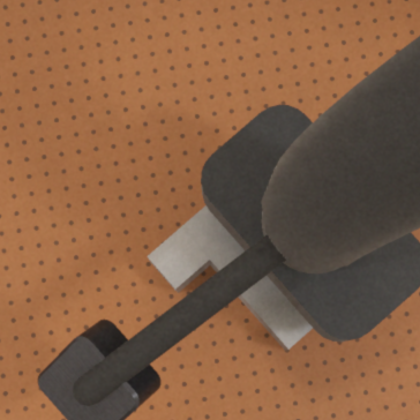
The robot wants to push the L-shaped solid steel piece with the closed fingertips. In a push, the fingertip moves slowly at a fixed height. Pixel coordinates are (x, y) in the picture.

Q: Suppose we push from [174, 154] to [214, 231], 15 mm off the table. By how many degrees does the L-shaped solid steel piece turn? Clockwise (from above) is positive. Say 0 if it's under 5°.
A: 0
